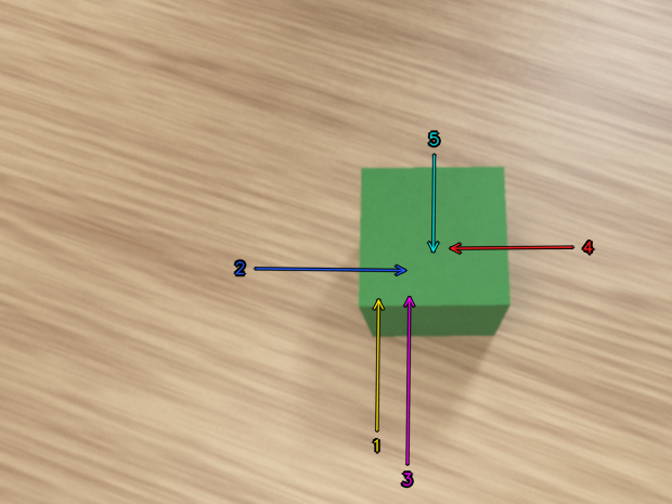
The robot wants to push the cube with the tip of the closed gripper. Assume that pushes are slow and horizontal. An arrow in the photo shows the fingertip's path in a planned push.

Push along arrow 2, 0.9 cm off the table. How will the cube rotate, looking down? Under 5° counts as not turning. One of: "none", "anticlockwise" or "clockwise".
none
